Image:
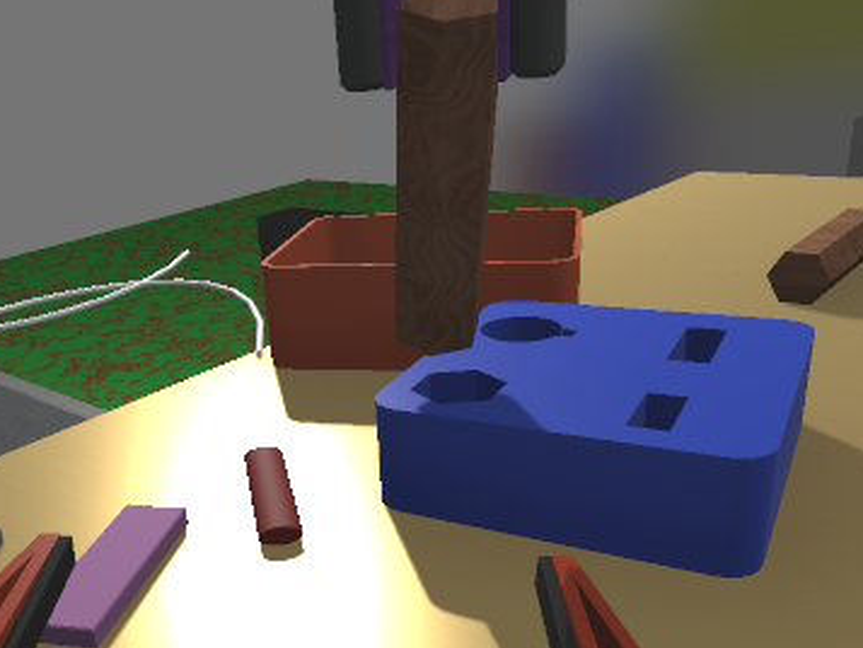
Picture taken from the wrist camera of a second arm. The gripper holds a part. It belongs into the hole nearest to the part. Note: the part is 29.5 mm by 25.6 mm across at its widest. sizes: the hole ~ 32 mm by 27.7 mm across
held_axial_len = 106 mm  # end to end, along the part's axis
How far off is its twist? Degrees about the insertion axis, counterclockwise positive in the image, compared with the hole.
+13.8

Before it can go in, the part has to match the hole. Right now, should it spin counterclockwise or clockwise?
clockwise

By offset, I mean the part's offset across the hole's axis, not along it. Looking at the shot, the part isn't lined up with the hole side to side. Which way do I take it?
Right

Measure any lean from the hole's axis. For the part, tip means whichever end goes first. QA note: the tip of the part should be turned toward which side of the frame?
Right

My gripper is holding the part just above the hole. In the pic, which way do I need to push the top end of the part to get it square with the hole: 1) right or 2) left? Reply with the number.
2

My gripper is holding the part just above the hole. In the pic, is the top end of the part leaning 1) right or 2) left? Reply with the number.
1

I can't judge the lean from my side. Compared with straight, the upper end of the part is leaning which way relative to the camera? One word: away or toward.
toward

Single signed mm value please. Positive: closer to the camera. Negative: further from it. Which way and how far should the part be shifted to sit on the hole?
11.5

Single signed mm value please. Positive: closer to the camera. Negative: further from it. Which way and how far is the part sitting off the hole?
-11.5

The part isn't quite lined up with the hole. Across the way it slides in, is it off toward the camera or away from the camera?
away
